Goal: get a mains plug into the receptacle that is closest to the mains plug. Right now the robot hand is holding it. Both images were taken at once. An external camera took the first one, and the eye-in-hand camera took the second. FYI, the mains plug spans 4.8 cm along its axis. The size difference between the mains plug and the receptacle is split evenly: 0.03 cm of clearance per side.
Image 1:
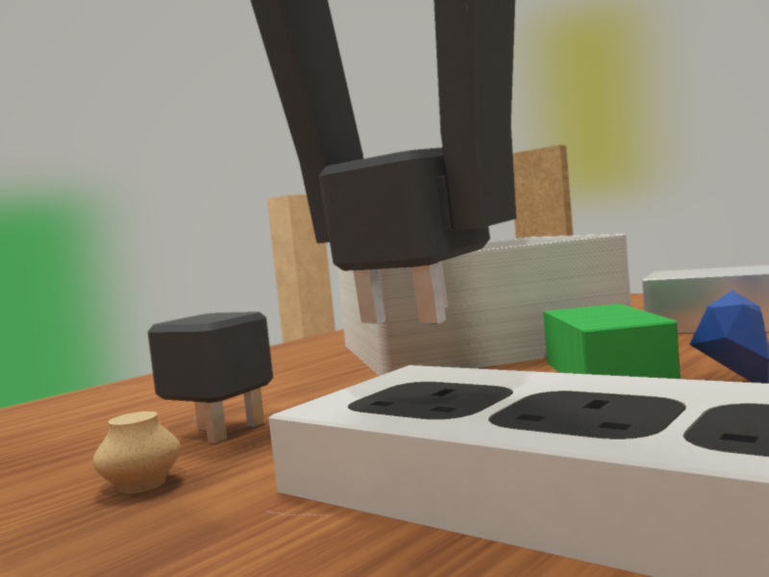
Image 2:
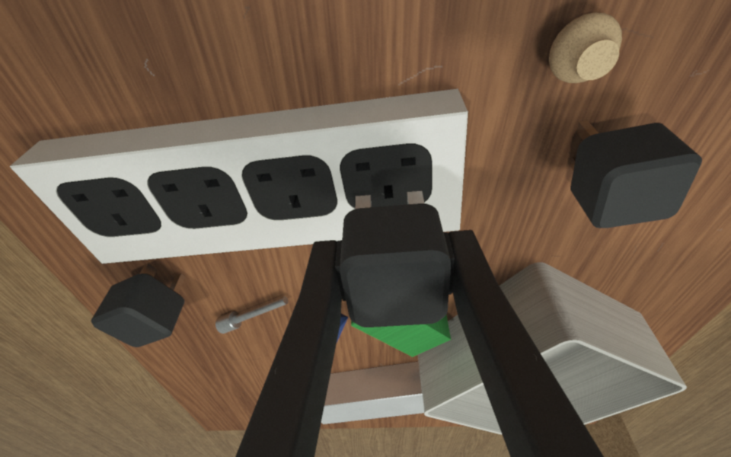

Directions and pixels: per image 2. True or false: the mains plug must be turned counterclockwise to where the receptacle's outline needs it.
True

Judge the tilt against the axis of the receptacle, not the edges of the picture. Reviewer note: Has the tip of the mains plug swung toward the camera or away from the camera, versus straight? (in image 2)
The tip has swung 4° away from the camera.

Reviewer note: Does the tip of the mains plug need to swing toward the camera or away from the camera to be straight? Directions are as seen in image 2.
The tip needs to swing 4° toward the camera.

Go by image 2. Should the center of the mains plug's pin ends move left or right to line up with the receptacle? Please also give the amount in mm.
0 mm

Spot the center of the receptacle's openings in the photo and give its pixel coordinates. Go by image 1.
(430, 398)

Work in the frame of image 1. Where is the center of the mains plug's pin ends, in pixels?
(421, 315)

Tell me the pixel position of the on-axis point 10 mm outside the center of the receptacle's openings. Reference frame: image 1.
(426, 365)

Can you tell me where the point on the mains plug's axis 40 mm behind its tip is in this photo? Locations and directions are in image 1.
(402, 182)

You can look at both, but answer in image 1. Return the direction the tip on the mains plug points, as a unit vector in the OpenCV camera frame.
[0.15, 0.98, 0.14]

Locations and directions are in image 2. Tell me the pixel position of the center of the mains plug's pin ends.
(390, 214)

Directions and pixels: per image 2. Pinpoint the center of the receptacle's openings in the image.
(387, 180)

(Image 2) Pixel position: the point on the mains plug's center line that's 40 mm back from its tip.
(395, 280)

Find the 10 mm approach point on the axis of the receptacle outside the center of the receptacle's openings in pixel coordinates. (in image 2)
(388, 192)

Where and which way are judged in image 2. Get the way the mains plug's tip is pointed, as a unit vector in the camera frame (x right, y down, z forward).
[0.00, -0.64, 0.77]

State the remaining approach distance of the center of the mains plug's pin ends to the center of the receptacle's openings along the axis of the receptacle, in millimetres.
26 mm

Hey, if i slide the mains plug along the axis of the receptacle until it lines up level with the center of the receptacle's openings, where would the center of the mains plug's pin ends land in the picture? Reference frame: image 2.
(387, 179)

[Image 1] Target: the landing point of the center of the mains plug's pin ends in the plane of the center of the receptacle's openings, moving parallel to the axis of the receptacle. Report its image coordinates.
(429, 398)
